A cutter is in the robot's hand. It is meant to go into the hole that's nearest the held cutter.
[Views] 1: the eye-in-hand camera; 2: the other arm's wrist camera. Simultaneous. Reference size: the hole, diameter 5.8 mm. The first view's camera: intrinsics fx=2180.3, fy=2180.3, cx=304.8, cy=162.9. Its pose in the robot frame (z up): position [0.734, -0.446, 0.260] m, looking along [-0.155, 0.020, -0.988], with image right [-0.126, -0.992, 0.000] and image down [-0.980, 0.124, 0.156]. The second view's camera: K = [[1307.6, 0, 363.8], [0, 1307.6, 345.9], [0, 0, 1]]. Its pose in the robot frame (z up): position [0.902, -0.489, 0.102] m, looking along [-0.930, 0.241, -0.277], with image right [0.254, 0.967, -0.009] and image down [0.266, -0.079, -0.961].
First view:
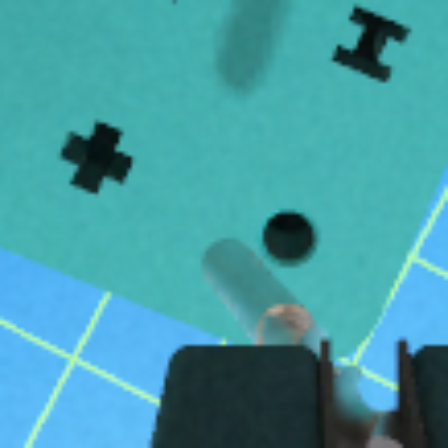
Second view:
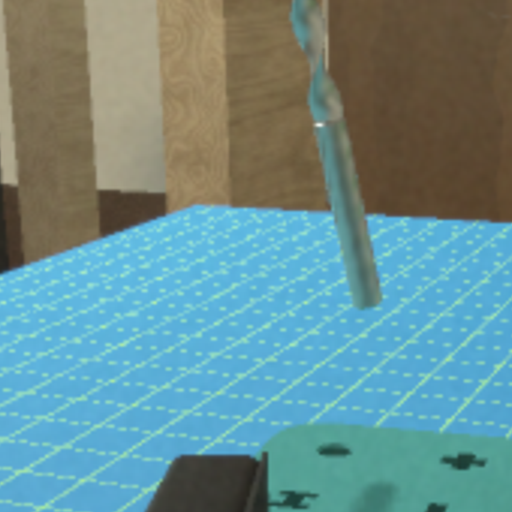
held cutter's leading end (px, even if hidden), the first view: (227, 263)
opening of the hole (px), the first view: (288, 237)
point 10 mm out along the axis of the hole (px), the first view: (287, 254)
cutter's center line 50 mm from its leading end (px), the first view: (330, 385)
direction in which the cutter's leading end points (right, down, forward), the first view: [-0.19, -0.14, 0.97]
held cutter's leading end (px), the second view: (368, 305)
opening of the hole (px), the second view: (335, 449)
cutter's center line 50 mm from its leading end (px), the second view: (306, 11)
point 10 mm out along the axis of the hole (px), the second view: (334, 396)
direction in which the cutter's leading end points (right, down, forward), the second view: [0.20, 0.93, 0.30]
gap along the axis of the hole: 27 mm
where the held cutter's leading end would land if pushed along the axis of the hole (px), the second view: (369, 453)
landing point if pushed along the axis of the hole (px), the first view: (235, 215)
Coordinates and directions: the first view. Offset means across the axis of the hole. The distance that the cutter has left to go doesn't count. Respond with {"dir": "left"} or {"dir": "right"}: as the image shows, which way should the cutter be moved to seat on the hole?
{"dir": "right"}
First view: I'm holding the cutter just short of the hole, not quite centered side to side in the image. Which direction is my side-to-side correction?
Rightward.
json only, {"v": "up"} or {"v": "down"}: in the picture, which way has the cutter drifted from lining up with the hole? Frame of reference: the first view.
{"v": "up"}
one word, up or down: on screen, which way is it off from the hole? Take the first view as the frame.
up
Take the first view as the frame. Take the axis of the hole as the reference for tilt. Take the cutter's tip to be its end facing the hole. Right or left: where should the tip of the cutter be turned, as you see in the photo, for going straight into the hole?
right
